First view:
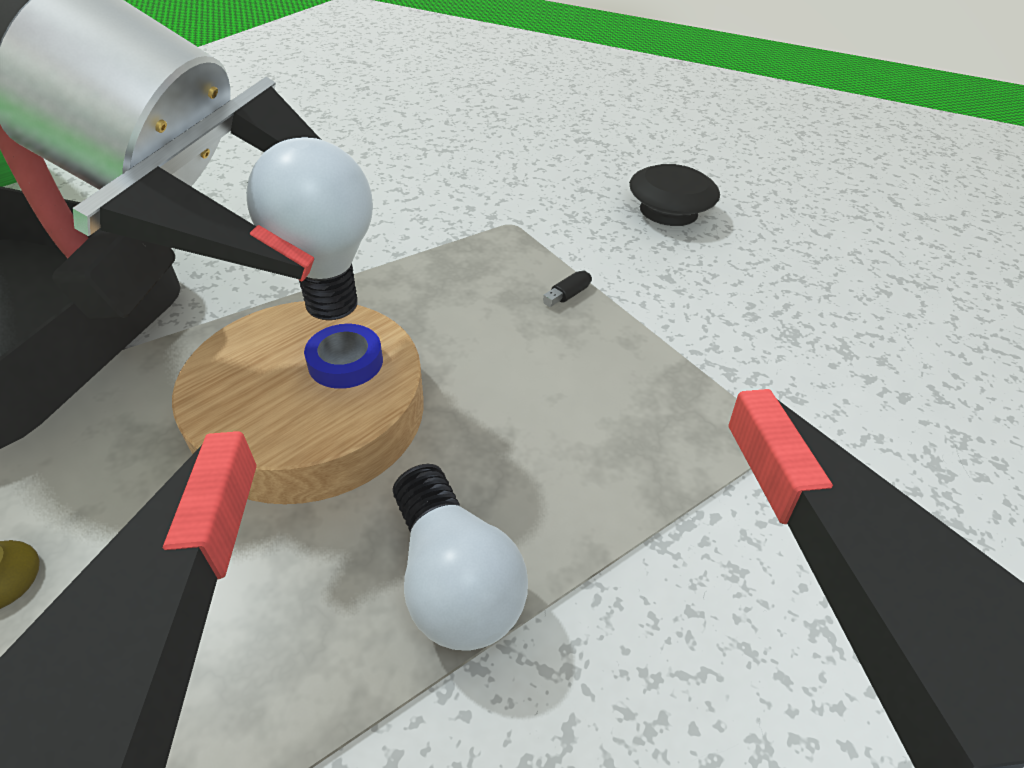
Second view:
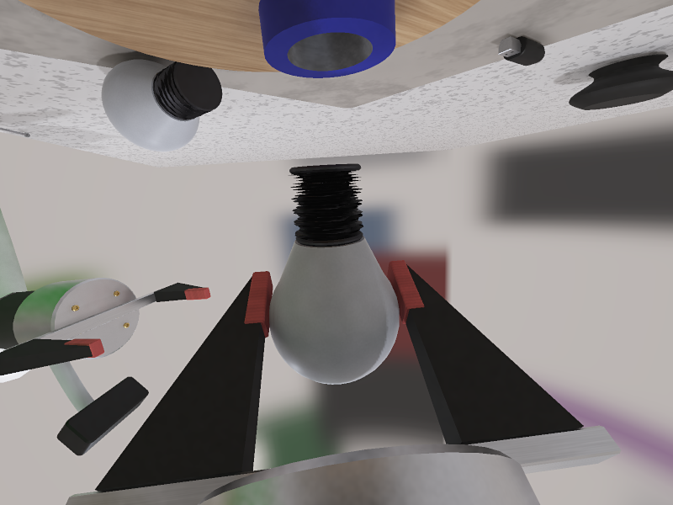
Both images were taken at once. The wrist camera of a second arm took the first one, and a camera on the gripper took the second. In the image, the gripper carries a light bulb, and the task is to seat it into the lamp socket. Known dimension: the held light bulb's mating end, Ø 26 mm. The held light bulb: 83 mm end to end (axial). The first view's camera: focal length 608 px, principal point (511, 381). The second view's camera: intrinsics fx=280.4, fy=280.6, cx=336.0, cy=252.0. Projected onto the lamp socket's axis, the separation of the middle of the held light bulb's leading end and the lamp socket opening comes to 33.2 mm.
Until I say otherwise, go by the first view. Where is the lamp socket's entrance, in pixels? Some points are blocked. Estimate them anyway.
(342, 347)

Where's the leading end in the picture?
(332, 304)

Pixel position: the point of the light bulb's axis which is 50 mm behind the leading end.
(314, 216)

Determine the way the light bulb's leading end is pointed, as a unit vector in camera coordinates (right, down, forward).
[-0.06, 0.68, 0.73]

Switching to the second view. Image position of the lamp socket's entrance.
(330, 54)

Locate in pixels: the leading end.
(325, 166)

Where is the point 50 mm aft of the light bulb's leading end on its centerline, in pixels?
(333, 297)

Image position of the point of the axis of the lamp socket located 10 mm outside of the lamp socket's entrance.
(332, 89)

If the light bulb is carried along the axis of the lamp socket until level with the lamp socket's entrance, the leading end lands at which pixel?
(315, 57)

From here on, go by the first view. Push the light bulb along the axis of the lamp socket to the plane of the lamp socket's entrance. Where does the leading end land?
(342, 353)

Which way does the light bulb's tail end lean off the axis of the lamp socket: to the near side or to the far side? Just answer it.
Near side

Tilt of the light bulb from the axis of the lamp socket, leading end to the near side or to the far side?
Far side

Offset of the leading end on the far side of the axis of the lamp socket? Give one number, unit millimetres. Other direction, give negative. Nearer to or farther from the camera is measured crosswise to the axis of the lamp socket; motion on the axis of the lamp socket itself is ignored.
-5

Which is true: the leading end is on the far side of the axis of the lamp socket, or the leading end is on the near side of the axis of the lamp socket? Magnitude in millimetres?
Near side, 5 mm
